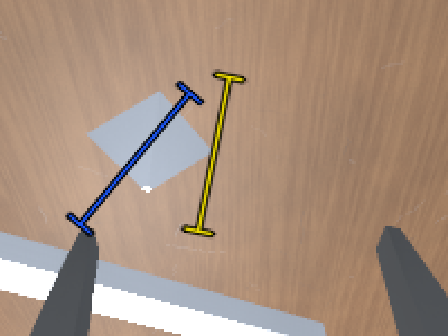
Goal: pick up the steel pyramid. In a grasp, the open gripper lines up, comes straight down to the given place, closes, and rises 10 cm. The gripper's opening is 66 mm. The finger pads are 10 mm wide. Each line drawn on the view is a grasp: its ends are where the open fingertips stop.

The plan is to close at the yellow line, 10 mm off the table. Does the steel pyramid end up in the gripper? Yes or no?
No
